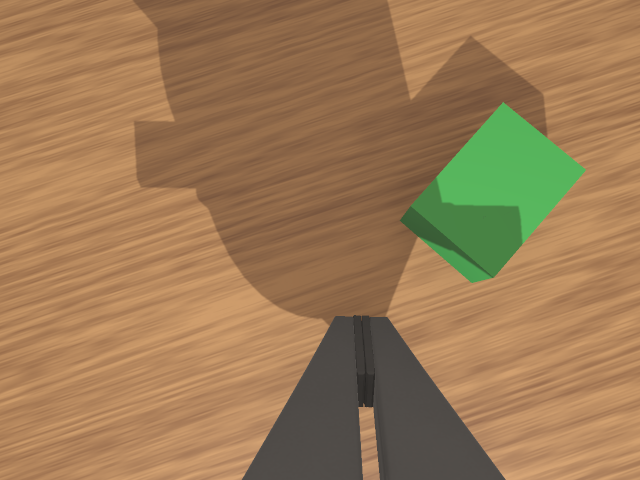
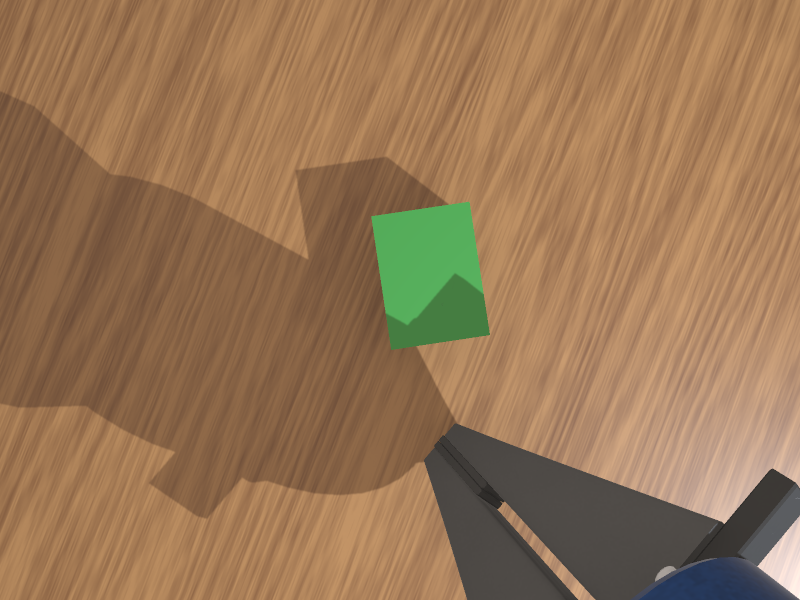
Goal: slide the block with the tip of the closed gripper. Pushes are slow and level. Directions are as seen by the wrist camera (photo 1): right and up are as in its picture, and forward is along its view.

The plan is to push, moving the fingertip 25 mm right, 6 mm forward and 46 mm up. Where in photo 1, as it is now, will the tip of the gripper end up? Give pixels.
(439, 177)

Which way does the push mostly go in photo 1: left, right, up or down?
up

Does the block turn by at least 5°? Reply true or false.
true
